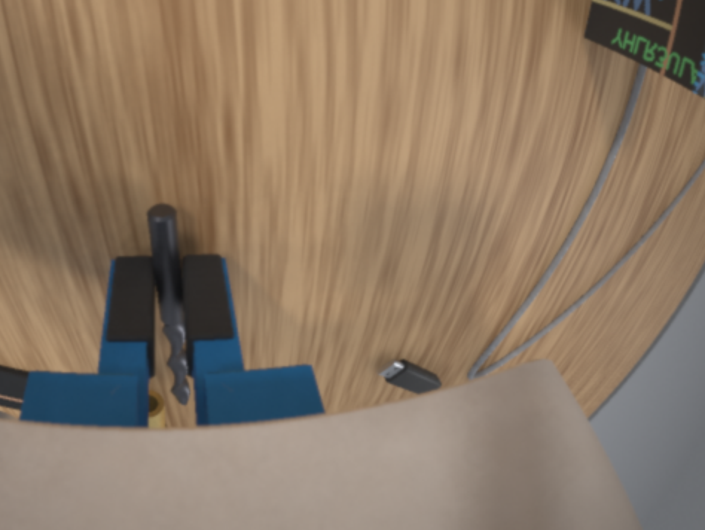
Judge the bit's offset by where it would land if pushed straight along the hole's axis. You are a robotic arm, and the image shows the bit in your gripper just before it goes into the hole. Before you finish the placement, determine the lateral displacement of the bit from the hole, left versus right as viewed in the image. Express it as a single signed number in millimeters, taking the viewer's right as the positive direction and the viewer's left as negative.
+11.2 mm
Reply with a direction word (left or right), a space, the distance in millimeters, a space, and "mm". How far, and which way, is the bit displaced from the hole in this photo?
right 11.2 mm
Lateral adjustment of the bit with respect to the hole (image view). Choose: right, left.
Left
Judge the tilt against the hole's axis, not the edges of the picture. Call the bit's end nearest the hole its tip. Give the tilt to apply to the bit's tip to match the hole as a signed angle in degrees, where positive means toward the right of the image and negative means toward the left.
-3°
